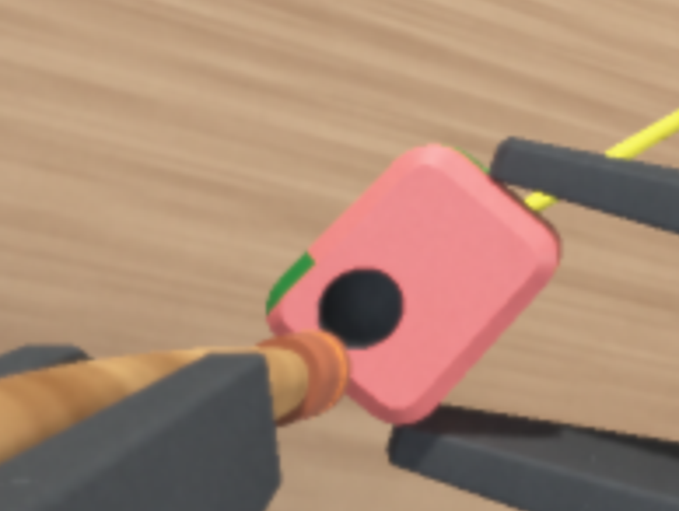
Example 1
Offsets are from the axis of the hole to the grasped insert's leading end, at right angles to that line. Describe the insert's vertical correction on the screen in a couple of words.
Move it up
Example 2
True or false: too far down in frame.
True
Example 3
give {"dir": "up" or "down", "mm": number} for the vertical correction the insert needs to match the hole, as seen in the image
{"dir": "up", "mm": 3.6}
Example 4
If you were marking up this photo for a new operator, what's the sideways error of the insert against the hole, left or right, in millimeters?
Right, 0.9 mm
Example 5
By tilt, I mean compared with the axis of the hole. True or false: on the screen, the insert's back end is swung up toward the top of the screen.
True
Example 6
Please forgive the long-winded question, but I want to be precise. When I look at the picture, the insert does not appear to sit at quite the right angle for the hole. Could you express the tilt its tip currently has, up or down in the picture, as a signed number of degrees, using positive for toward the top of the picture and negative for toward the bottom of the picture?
-2°
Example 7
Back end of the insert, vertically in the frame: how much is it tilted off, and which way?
2°, up
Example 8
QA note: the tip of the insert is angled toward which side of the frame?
Right
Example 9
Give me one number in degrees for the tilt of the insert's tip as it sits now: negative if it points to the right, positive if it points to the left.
-17°
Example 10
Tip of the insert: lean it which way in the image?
Left
